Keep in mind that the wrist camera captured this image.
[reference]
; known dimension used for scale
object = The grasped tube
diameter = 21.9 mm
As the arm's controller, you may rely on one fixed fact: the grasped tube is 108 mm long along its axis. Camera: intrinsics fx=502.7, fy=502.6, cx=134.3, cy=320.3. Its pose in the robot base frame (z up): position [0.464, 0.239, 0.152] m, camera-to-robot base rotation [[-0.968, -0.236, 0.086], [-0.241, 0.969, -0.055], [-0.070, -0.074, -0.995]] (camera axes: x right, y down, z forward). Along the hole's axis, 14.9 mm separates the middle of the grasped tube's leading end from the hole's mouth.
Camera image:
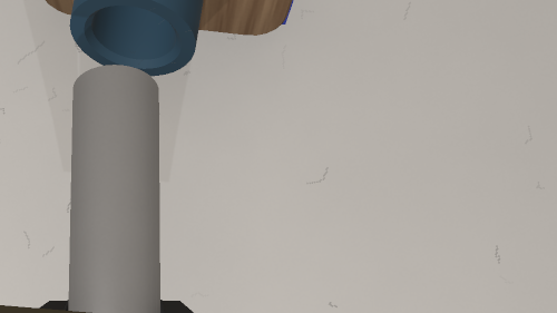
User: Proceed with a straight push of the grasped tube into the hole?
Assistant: Not yet. Swing the grasped tube's rear end 8.7 deg left and 6.0 deg away from the camera, pivoting on its tip. Move the grasped tube 1.9 mm right and 0.6 mm away from the camera. Then slide it straight in.
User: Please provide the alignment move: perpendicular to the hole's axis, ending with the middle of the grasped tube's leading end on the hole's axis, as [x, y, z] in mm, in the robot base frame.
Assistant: [-1.8, -0.1, -0.9]
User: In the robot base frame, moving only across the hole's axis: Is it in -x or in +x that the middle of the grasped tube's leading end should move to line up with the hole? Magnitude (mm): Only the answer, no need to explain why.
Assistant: -x, 1.8 mm
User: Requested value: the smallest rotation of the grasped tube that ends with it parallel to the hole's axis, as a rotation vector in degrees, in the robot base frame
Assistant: [-4, 0, -10]
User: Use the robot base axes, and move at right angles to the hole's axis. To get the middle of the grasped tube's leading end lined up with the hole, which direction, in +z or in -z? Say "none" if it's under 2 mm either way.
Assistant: none
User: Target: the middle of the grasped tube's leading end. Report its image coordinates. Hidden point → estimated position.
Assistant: (116, 92)
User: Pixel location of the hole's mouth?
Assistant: (132, 40)
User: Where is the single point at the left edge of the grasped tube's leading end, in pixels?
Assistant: (73, 89)
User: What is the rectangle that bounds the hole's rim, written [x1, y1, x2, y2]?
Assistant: [90, 10, 174, 65]
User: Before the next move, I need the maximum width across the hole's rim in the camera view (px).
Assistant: 86 px
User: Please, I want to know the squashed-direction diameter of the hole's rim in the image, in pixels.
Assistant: 52 px
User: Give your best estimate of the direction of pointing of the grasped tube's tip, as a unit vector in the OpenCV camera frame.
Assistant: [0.00, -0.99, 0.15]
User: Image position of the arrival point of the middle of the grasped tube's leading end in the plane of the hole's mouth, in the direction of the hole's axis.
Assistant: (125, 37)
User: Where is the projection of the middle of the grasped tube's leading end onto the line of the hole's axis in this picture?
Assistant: (123, 95)
